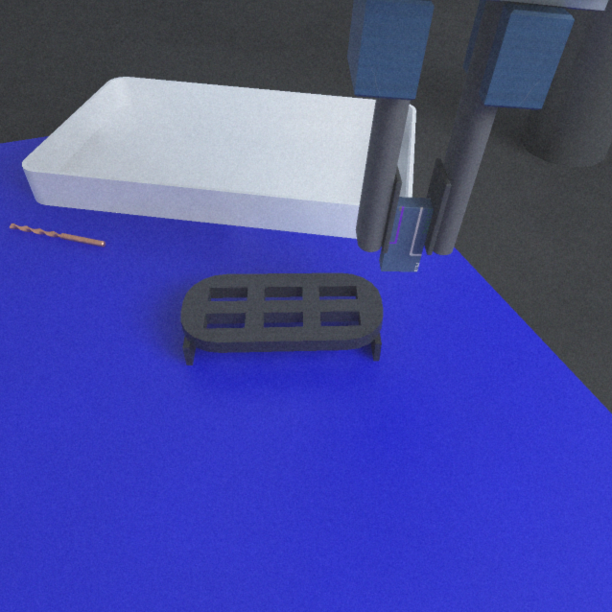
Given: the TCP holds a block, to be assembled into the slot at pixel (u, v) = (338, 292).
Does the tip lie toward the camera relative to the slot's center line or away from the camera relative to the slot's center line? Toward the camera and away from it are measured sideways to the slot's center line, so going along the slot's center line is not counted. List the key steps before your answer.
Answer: Tip at (397, 266), slot at (338, 292)
Gap along the axis ≈ 25.3 mm
Pushed straight in, it lands at (392, 305)
Its miss has a component of 7.4 px toward the camera
Scale that way ≈ 1.4 px/mm
Offset = 7.4 / 1.4 = 5.3 mm
Final answer: Toward
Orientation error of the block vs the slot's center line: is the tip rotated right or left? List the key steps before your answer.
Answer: Tip at (397, 266)
30 mm back along its center line: (409, 214)
If it were straight, that would be at (405, 212)
The difference has a component of 3.9 px right
At about 2.38 px/mm, that's 3.9 / 2.38 = 1.6 mm
Its back end leans asin(1.6 / 30) = 3° that way, so its tip points left
Final answer: Left
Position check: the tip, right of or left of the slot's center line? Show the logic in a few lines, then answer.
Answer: Tip at (397, 266), slot at (338, 292)
Gap along the axis ≈ 25.3 mm
Pushed straight in, it lands at (392, 305)
Its miss has a component of 54.9 px right
Scale that way ≈ 2.02 px/mm
Offset = 54.9 / 2.02 = 27.2 mm
Final answer: Right
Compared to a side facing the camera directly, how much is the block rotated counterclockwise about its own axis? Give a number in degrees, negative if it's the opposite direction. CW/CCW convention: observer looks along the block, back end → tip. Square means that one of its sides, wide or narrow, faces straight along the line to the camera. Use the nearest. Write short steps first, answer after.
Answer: Across its tip, its midline runs from (379, 266) to (415, 267)
Square to the camera, that would run from (379, 262) to (415, 270)
So it's rolled about 16° counterclockwise
Final answer: +16
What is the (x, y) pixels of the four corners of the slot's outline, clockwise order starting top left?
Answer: (318, 286), (356, 285), (357, 299), (319, 299)
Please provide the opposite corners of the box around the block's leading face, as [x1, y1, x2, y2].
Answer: [378, 260, 416, 272]
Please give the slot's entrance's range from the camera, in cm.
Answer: 27.5 cm
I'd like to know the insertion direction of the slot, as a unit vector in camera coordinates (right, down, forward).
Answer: [-0.04, 0.73, 0.68]
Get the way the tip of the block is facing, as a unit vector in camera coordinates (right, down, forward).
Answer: [-0.09, 0.70, 0.71]
